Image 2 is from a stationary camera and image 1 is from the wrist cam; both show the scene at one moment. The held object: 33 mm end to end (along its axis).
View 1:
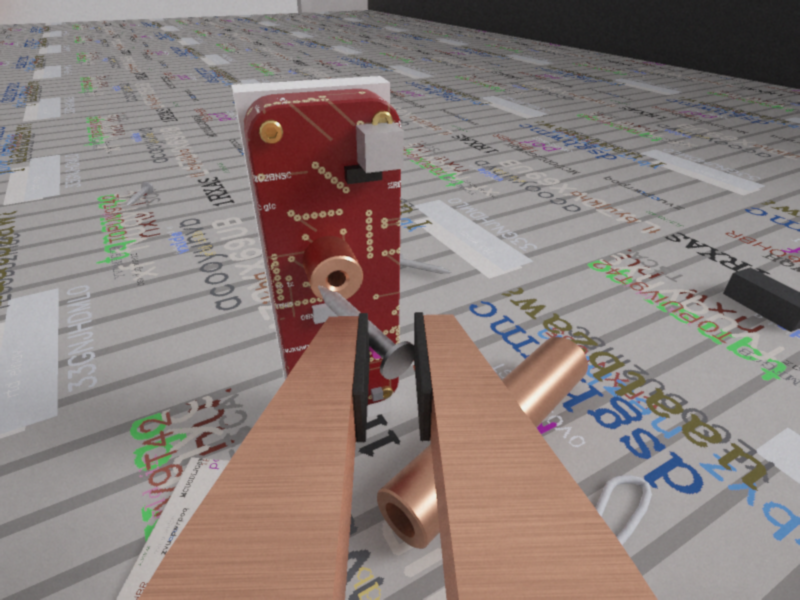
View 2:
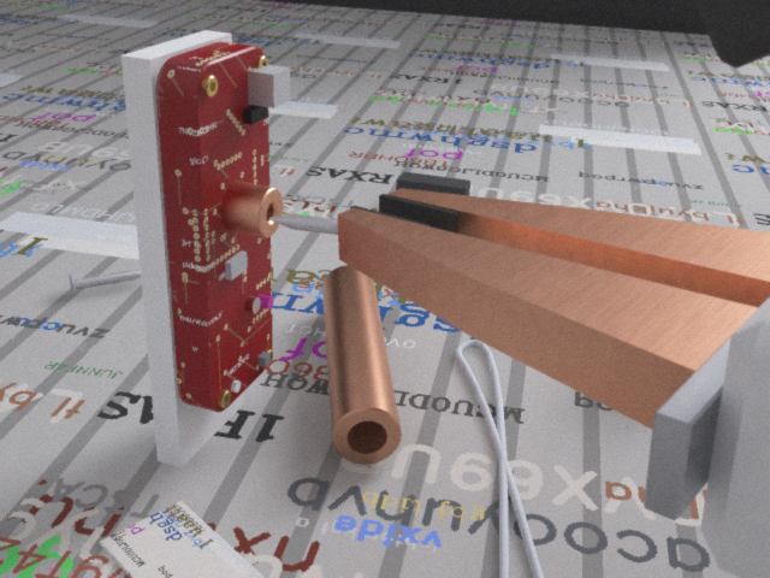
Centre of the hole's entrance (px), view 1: [337, 280]
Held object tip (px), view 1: [318, 286]
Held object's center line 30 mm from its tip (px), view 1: [392, 354]
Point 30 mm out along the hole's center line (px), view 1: [369, 353]
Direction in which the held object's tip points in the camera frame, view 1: [-0.63, -0.51, 0.58]
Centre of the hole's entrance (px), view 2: [272, 213]
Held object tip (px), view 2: [269, 218]
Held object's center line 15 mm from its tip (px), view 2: [324, 225]
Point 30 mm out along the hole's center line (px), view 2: [372, 232]
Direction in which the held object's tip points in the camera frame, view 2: [-0.99, -0.12, -0.03]
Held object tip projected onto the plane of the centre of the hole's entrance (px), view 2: [262, 217]
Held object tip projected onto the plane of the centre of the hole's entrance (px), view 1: [317, 282]

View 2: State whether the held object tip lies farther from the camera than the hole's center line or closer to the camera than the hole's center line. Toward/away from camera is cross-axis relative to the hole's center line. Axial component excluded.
Closer

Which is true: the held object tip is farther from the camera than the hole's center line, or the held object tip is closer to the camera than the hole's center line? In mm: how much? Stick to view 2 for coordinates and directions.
Closer, 5.1 mm

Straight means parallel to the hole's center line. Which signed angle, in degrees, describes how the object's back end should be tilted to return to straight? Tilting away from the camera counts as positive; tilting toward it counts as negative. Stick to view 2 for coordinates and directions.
-20°

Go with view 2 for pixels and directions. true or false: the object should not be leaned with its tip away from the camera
false

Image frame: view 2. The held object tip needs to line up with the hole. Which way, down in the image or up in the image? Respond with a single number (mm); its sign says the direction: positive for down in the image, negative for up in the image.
-1.7

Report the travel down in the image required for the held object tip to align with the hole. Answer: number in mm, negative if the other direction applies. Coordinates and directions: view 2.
-1.7

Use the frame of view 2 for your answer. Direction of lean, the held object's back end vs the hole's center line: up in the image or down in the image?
Up

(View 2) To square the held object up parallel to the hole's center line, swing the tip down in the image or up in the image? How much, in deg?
Up, 4°
